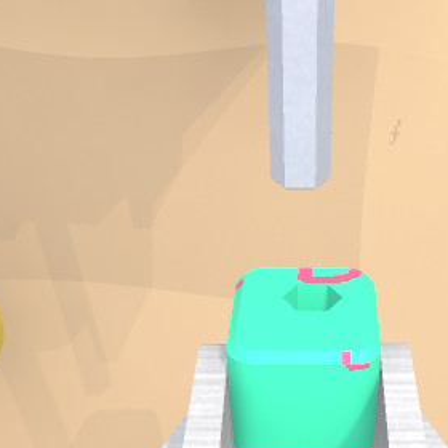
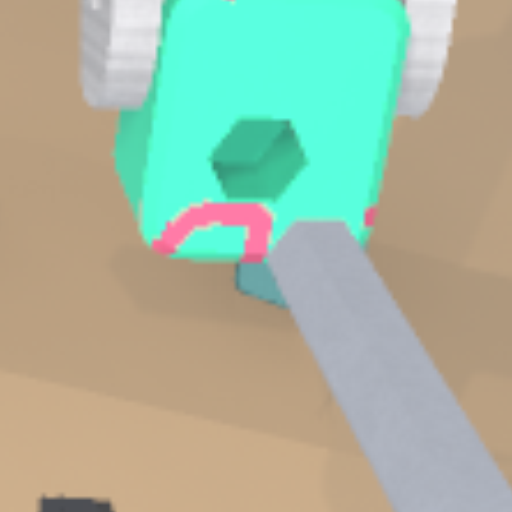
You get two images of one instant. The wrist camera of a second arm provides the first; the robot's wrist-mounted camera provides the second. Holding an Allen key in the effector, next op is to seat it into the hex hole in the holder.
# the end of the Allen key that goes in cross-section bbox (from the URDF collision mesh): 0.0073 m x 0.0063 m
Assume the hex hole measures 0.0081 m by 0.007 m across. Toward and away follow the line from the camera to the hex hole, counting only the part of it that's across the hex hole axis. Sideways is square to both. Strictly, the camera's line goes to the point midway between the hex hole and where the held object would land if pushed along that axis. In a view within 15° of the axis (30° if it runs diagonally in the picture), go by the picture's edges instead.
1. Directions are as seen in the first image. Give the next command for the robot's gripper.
Move the Allen key 1.5 mm right and 2.3 mm to the near side. Then push it straight in.
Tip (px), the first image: (300, 180)
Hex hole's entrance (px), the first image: (312, 297)
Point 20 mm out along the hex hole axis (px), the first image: (313, 141)
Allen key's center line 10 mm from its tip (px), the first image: (300, 93)
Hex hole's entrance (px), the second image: (258, 159)
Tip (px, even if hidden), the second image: (311, 256)
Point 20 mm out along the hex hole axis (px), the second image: (311, 255)
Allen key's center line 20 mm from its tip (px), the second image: (375, 368)
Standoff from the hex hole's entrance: 14.6 mm
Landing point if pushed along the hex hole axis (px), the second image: (273, 186)
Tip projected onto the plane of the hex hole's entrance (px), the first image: (300, 288)

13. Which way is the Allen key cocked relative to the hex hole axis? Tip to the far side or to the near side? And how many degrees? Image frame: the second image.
0°
